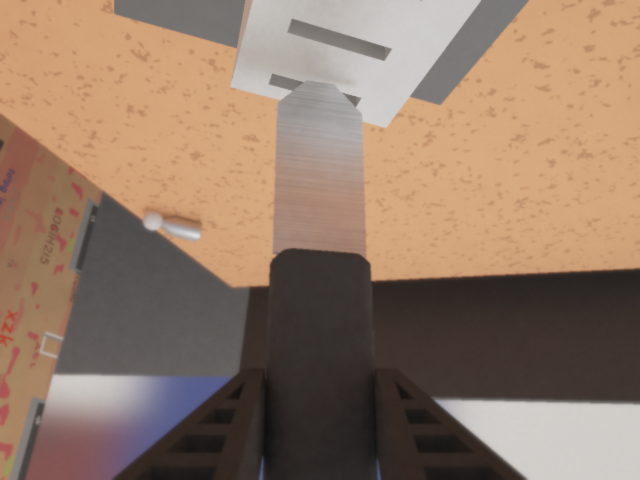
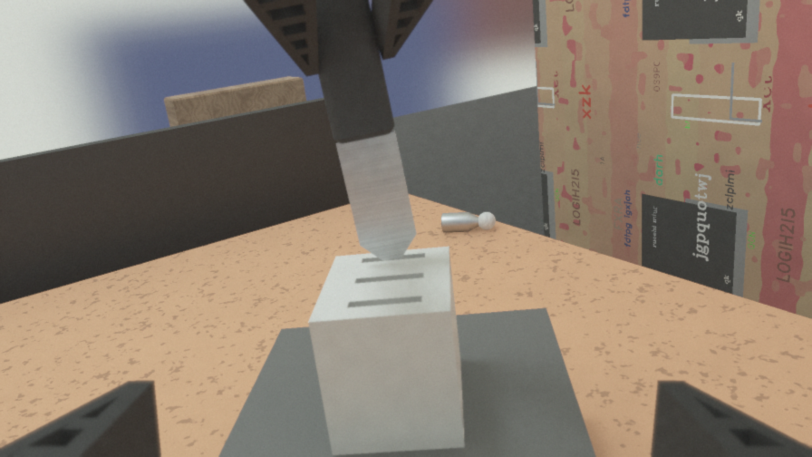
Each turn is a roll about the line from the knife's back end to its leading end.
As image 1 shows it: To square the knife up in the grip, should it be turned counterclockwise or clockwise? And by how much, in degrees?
14° counterclockwise

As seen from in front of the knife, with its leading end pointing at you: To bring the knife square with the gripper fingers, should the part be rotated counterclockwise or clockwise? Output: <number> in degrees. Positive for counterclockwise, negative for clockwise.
-14

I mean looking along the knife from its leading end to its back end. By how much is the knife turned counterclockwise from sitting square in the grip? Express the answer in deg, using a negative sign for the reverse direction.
14
